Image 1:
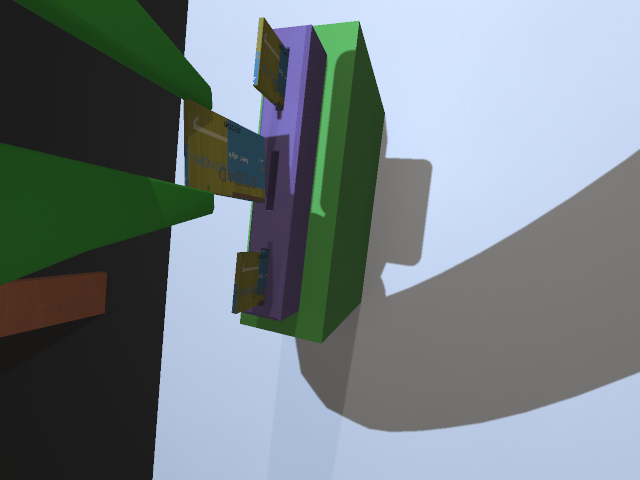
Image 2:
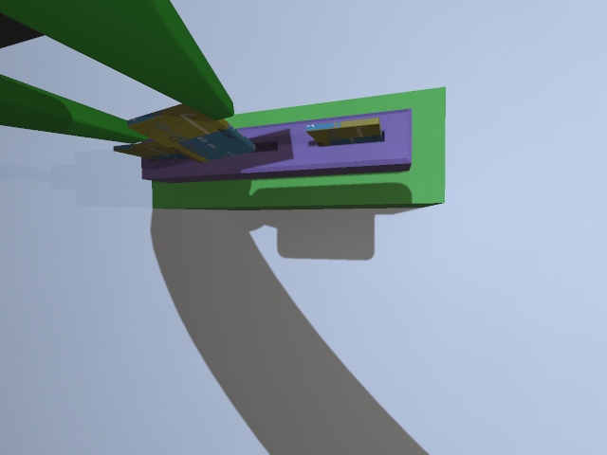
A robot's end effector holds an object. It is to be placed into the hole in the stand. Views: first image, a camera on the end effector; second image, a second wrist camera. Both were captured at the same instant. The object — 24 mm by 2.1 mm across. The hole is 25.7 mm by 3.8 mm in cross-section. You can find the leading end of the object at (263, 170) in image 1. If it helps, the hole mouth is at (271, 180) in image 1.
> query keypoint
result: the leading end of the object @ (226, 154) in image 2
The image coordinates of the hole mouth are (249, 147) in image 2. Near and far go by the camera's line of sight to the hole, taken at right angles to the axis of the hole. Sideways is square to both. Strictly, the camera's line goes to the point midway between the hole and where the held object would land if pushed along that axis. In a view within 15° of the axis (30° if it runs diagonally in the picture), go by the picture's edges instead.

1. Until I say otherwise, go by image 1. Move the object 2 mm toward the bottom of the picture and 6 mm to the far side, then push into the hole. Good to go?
No. Swing the object's rear end 3 degrees toward the top of the picture and 9 degrees to the near side, pivoting on its leading end. Roll it 7 degrees clockwise, as seen from its rear end. Then make that move, and guide it straight in.
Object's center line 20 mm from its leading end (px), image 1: (220, 156)
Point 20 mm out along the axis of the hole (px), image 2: (223, 136)
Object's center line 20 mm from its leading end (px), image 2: (190, 131)
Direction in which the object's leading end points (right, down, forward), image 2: [0.32, 0.13, 0.94]
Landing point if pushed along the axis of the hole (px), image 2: (250, 163)
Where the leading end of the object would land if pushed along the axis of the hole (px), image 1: (285, 180)
